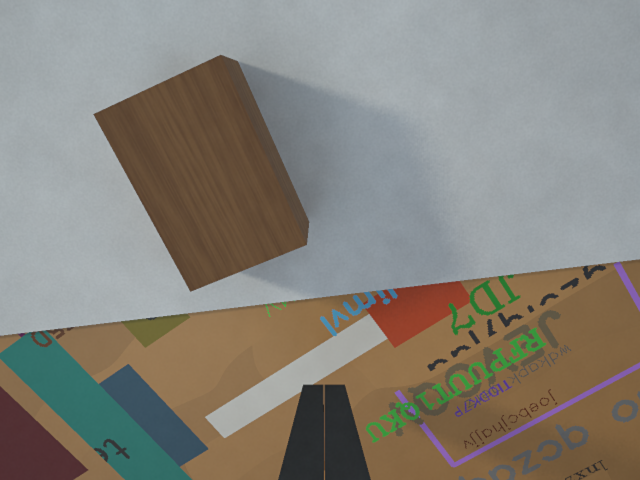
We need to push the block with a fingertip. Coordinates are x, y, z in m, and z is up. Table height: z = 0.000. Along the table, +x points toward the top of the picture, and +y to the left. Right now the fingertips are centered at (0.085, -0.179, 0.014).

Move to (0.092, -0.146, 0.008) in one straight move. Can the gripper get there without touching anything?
Yes.

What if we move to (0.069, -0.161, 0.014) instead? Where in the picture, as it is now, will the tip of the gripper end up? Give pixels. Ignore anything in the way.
(271, 439)

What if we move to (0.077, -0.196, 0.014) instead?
(377, 419)
